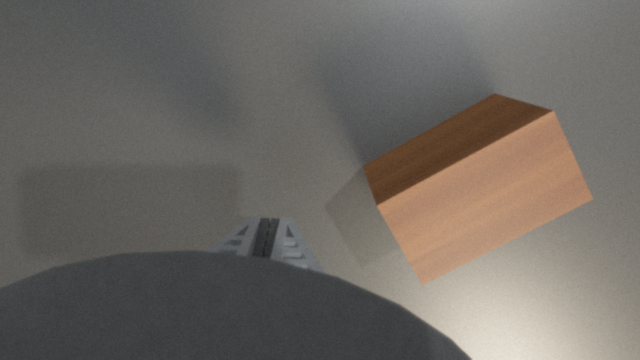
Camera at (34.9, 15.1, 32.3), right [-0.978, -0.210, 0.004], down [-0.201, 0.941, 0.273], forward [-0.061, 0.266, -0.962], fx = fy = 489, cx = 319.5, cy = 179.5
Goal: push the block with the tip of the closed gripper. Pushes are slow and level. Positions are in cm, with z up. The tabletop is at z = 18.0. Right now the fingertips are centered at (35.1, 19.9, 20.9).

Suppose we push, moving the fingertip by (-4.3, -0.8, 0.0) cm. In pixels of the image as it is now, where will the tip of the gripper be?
(446, 239)

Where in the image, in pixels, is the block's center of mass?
(461, 180)

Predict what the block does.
It slides, and turns counterclockwise by about 20° (seen from above).
